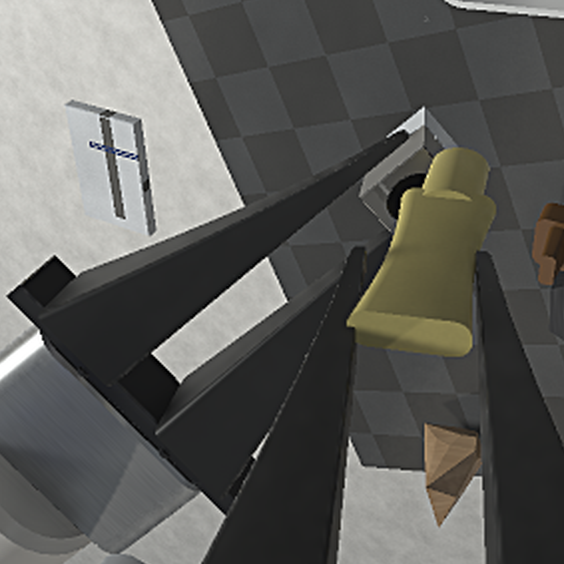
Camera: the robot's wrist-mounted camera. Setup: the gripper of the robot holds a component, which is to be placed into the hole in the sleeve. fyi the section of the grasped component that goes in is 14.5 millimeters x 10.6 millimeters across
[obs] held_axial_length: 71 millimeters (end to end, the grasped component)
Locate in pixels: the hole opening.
(413, 197)
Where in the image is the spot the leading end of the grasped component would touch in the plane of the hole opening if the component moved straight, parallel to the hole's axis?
(460, 163)
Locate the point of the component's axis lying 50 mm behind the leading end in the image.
(428, 269)
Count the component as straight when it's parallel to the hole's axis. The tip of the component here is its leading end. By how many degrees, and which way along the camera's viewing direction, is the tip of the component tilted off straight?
7° toward the camera
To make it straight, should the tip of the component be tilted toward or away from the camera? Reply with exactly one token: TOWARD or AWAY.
AWAY
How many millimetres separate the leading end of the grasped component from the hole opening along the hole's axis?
2.6 mm
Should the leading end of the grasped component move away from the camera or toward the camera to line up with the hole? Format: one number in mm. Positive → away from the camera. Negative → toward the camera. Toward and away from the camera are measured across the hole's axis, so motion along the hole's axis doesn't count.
8.7
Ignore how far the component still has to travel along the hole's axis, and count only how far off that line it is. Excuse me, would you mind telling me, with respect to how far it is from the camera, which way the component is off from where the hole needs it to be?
Too near the camera
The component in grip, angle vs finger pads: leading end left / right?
Right
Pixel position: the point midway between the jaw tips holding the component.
(420, 255)
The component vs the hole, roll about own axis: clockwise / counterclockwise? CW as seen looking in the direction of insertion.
Clockwise
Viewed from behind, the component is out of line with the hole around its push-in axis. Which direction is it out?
Clockwise
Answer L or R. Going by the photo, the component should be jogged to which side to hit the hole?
L
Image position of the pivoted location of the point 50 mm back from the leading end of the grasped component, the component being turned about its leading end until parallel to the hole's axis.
(471, 240)
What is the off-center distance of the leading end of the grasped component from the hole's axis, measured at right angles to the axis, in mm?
15.2 mm
